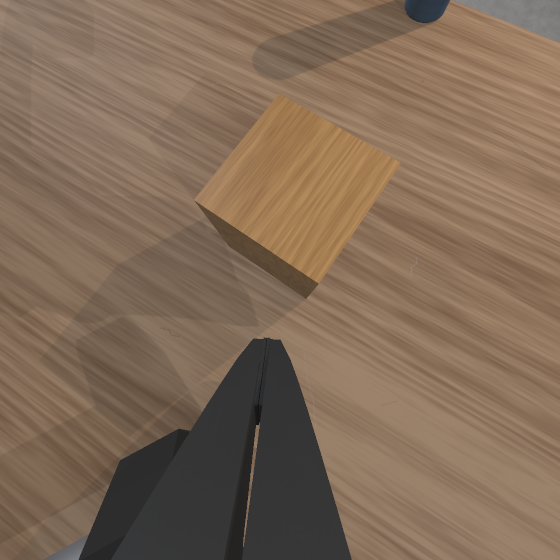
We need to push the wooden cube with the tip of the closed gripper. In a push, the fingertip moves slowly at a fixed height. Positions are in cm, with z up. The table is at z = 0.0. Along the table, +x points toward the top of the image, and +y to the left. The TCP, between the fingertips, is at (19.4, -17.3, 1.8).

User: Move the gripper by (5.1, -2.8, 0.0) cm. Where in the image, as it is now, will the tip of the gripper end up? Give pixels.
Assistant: (316, 254)

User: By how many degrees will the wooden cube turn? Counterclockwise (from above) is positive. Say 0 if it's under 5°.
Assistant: 27

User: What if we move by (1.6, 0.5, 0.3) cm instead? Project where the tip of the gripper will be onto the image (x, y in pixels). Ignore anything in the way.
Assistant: (257, 316)
